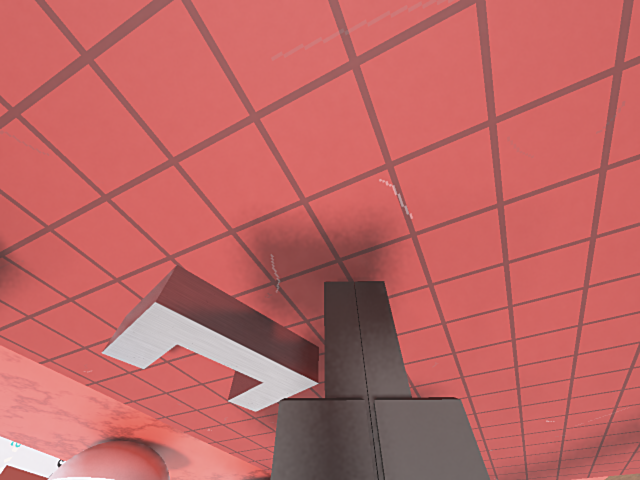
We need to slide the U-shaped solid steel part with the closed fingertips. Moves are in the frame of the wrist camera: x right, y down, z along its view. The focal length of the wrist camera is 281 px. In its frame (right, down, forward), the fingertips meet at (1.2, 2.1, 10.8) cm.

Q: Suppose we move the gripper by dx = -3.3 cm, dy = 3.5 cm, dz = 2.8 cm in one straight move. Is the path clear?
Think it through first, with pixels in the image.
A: Path of the gripper's tip: (352, 295) to (276, 356)
Height above the table: 1.1 cm to 1.1 cm
After 3.4 cm, a finger hits the U-shaped solid steel part at (278, 364).
Answer: No.

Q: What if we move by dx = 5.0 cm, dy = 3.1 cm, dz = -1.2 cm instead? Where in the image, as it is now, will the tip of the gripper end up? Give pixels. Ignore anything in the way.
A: (504, 393)

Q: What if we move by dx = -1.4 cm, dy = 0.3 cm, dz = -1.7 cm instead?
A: (315, 314)

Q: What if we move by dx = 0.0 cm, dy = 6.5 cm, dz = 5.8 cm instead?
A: (341, 386)
